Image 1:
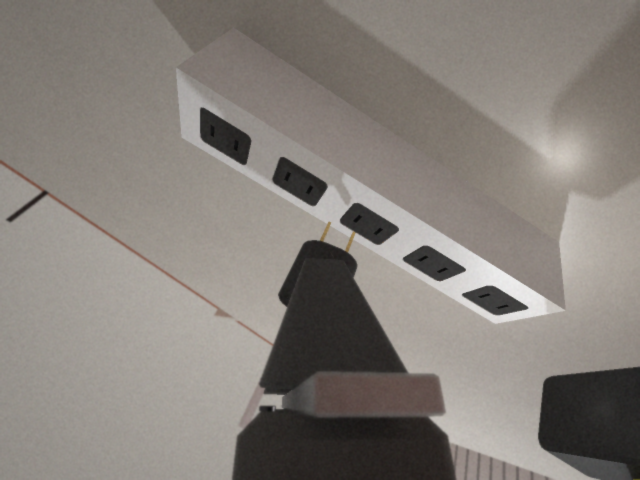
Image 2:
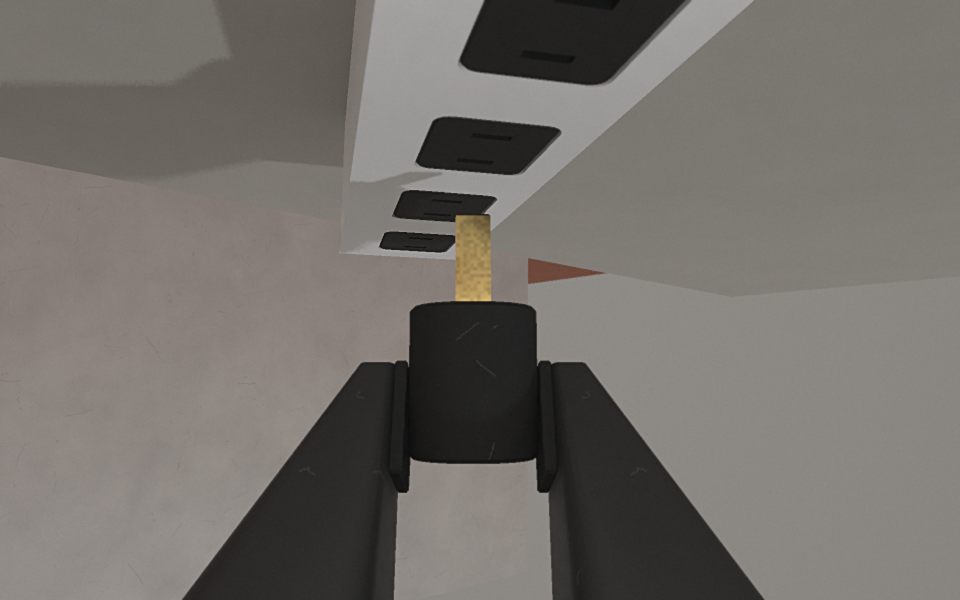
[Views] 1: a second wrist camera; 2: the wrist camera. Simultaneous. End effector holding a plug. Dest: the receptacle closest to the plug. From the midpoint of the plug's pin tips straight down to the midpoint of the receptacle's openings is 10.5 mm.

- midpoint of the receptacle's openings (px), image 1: (367, 225)
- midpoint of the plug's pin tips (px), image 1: (341, 229)
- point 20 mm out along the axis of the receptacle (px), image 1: (356, 255)
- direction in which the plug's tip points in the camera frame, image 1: [0.36, -0.78, 0.51]
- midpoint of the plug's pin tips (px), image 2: (473, 223)
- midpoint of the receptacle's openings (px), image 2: (482, 149)
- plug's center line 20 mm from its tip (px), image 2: (473, 327)
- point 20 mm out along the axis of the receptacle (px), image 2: (481, 261)
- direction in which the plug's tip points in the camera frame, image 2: [0.00, -0.99, 0.14]
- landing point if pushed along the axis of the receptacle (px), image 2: (473, 170)
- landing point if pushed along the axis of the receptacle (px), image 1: (347, 214)

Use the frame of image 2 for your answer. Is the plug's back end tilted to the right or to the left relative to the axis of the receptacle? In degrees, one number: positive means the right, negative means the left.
1

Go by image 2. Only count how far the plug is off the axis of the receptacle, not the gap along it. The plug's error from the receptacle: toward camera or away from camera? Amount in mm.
Away from camera, 12 mm.

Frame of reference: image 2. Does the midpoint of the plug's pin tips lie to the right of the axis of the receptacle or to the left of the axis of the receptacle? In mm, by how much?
left, 2 mm

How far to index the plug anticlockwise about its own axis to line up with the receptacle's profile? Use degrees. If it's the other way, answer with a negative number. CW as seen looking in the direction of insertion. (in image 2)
-13

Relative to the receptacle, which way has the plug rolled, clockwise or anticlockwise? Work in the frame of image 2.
anticlockwise

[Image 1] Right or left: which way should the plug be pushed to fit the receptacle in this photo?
It should be pushed to the right.

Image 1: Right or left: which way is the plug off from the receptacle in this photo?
It's off to the left.
